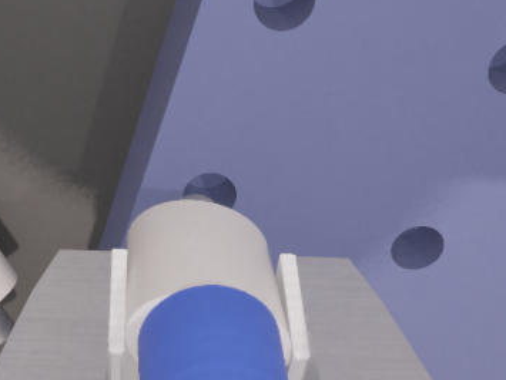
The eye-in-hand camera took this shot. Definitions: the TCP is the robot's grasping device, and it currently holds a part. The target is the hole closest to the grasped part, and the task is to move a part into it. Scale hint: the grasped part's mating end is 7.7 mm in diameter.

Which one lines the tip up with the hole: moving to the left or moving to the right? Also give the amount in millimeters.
Right, 2.8 mm
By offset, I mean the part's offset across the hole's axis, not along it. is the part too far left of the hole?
yes
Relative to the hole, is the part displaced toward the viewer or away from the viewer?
Toward the viewer
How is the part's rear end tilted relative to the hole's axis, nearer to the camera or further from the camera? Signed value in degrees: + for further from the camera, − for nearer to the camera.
-3
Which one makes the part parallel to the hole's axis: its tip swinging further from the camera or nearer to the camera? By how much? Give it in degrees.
Nearer, 3 deg
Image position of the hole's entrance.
[209, 196]
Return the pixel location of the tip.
[194, 213]
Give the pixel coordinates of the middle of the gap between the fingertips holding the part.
[201, 269]
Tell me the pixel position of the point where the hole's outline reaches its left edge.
[182, 199]
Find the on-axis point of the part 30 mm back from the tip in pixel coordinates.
[206, 324]
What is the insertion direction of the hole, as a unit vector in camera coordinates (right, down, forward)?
[0.03, -0.57, 0.82]
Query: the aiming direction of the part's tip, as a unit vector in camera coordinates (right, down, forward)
[0.03, -0.53, 0.85]
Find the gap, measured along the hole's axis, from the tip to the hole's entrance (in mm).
5.8 mm
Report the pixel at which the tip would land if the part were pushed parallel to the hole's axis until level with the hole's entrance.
[192, 195]
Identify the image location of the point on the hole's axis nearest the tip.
[211, 214]
